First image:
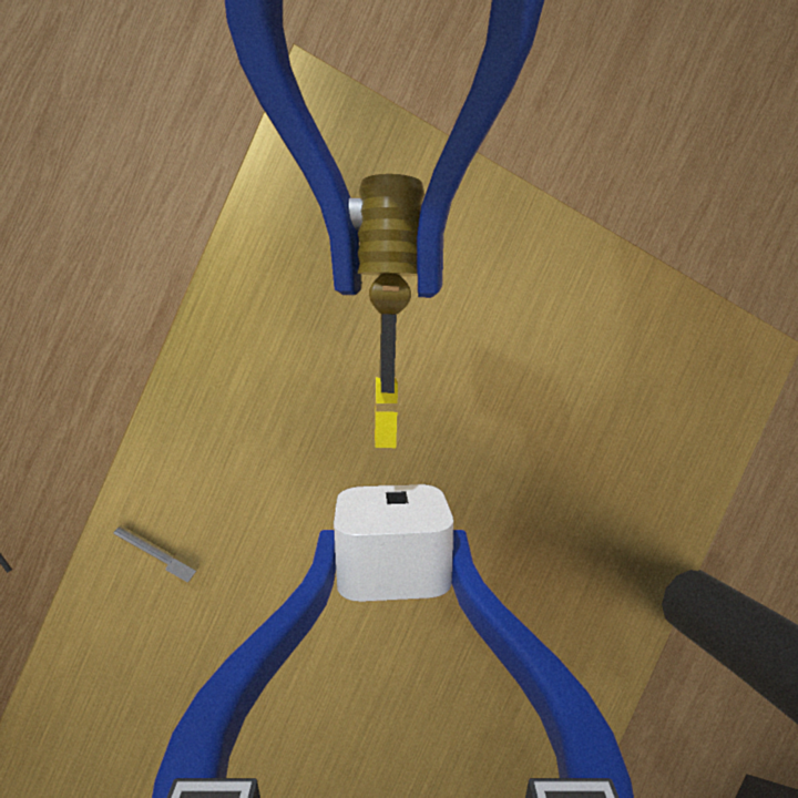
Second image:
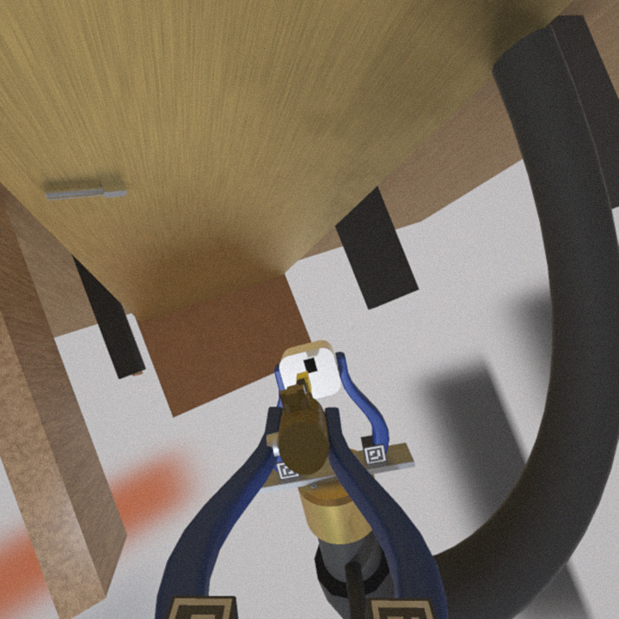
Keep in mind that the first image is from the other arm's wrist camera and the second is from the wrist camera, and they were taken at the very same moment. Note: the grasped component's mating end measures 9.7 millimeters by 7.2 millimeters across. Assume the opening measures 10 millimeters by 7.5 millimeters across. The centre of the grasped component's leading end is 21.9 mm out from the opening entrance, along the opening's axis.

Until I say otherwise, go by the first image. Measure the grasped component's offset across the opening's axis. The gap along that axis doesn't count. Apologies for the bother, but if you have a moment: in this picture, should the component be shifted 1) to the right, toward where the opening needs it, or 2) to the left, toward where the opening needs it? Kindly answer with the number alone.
1
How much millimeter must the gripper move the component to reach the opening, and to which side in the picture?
4.1 mm to the right
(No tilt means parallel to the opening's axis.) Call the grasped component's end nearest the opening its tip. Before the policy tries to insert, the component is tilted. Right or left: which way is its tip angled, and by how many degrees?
Left, 2 degrees
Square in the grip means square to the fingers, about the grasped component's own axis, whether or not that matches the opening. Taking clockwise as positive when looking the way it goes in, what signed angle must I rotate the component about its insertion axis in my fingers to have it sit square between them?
16°
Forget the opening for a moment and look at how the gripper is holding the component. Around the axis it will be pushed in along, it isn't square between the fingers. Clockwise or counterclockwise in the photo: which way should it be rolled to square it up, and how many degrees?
clockwise, 16 degrees
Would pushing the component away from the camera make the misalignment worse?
No
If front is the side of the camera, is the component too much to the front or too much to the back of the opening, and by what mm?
Too much to the front, 1.4 mm.
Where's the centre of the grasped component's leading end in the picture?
(385, 443)
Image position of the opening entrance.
(396, 497)
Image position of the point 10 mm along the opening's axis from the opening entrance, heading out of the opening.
(396, 472)
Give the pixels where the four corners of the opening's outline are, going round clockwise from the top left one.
(386, 492), (405, 491), (408, 503), (387, 504)
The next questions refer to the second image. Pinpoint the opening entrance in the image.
(310, 365)
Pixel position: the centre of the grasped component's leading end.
(304, 378)
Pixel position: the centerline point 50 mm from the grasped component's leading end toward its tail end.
(303, 411)
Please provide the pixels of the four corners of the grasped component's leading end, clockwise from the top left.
(297, 373), (307, 370), (310, 384), (300, 386)
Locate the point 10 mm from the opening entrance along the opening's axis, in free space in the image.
(310, 369)
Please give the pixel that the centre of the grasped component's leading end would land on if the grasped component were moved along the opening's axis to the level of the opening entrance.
(305, 368)
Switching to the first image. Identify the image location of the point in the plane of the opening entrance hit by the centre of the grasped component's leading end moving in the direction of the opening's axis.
(385, 499)
